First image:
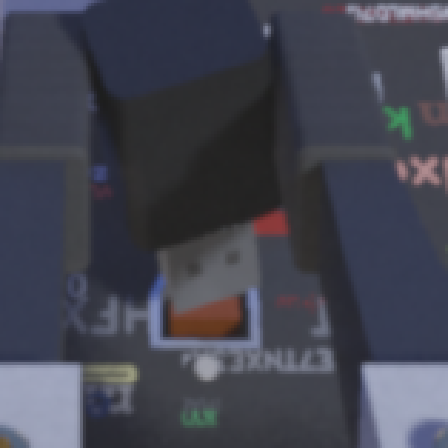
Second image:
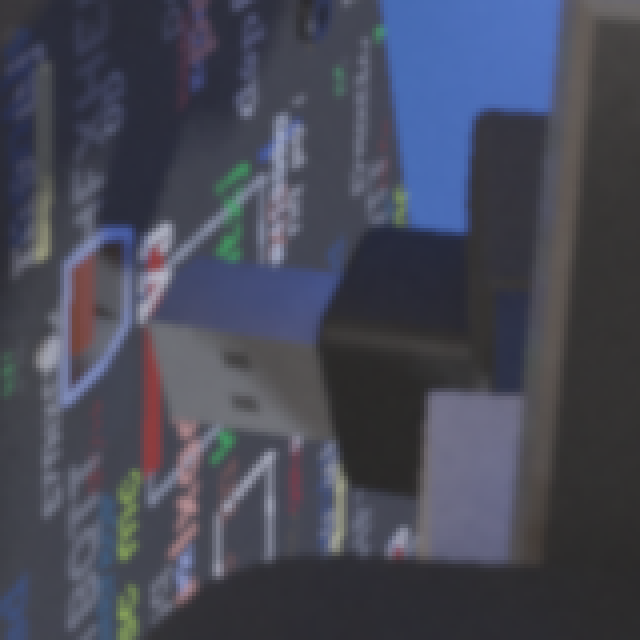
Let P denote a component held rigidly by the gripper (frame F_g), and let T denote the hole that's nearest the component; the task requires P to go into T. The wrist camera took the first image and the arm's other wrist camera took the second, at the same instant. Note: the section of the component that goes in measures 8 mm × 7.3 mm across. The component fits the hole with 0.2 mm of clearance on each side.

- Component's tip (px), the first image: x=205, y=268
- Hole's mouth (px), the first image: x=204, y=302
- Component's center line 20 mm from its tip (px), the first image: x=186, y=127
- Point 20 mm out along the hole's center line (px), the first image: x=204, y=168
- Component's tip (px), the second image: x=179, y=328
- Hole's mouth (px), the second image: x=97, y=305
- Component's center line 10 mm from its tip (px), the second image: x=327, y=349
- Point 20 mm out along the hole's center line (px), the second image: x=390, y=370
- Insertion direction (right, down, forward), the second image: [-0.94, -0.12, 0.32]
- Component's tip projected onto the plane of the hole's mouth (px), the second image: x=93, y=309
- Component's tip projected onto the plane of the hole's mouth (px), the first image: x=205, y=306
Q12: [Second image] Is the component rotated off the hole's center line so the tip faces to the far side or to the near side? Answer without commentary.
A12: Far side
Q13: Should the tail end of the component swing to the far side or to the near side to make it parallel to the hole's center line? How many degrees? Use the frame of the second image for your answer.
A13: 2.0° to the far side
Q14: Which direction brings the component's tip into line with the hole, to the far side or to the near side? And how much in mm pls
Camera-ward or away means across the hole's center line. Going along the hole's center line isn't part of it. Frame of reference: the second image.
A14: 0 mm
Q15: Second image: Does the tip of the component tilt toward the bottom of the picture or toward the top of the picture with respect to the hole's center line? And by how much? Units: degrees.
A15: 4.1° down
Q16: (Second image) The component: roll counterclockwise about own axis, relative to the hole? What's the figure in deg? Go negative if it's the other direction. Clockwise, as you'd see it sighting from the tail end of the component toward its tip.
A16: 17.6
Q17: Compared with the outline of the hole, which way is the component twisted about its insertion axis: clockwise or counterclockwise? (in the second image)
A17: It's twisted counterclockwise.
